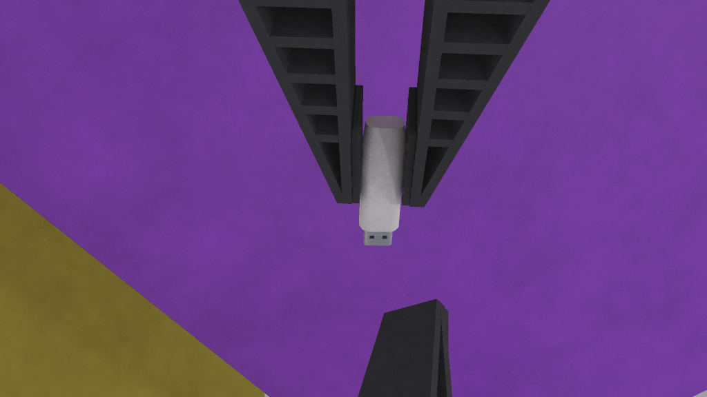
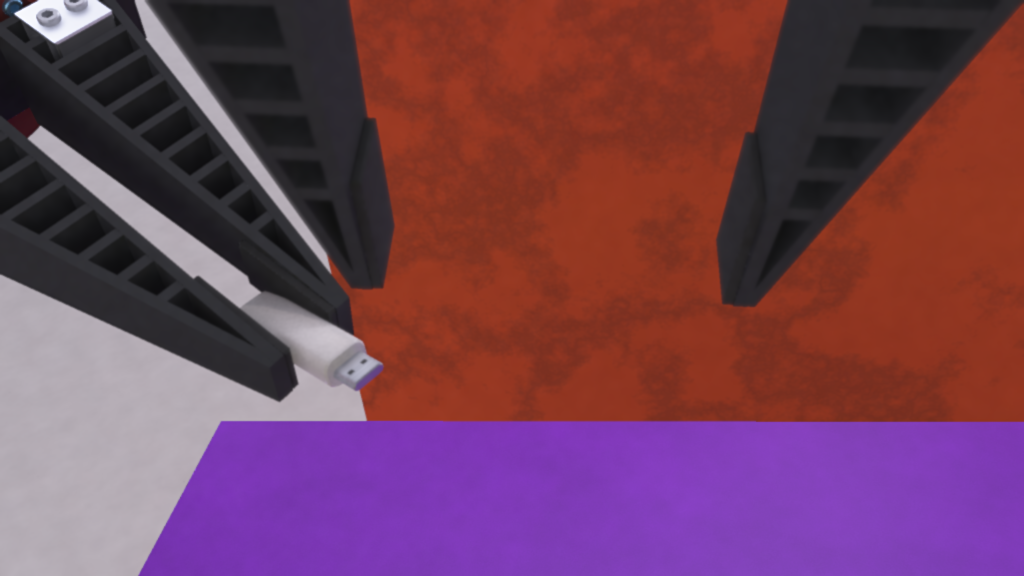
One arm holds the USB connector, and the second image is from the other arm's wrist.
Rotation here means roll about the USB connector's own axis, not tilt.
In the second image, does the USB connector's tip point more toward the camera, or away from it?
toward
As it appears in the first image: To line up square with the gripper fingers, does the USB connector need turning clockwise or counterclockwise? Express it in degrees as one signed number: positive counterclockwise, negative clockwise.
-5
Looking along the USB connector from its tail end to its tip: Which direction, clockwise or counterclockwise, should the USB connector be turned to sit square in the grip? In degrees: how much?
clockwise, 5°
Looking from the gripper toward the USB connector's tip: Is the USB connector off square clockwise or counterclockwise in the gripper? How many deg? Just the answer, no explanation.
counterclockwise, 5°
